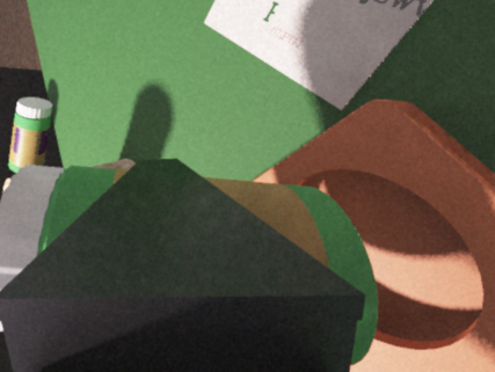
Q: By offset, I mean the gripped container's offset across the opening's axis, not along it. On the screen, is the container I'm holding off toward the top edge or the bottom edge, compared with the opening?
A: bottom
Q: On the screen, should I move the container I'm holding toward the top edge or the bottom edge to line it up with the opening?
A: top
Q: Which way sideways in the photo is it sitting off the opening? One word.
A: left
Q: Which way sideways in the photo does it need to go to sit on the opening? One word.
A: right
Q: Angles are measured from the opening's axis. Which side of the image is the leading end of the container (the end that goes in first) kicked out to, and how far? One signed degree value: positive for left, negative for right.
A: -34°
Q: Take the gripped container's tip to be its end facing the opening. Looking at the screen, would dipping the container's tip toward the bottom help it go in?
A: No
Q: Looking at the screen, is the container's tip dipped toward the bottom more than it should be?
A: Yes
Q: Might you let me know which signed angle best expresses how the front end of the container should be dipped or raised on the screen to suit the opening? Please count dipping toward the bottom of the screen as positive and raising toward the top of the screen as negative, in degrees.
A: -5°
